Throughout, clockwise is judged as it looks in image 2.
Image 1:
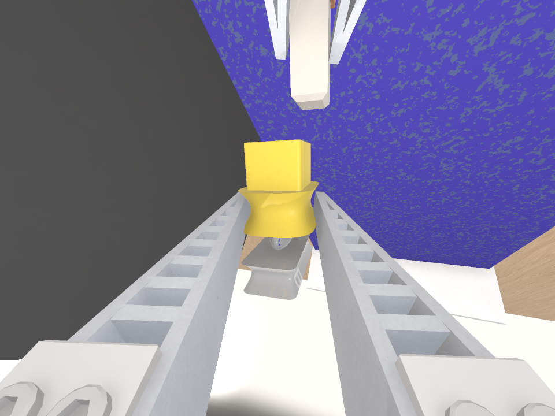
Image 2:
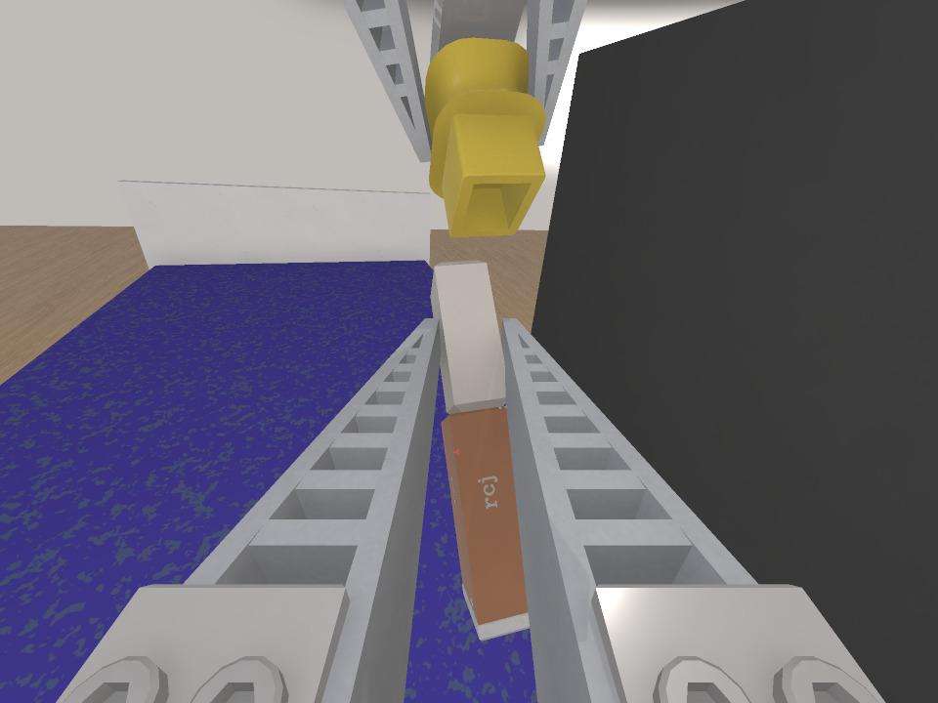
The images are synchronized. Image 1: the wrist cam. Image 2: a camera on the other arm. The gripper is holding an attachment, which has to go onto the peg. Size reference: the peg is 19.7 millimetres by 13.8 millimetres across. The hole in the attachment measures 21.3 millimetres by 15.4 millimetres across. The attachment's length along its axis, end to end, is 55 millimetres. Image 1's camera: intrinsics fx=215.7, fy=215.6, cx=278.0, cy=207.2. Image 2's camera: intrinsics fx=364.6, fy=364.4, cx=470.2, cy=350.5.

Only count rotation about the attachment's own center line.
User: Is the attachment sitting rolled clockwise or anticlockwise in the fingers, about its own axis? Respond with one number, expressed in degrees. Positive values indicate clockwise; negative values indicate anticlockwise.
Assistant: 15
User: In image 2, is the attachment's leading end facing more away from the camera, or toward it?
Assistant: toward
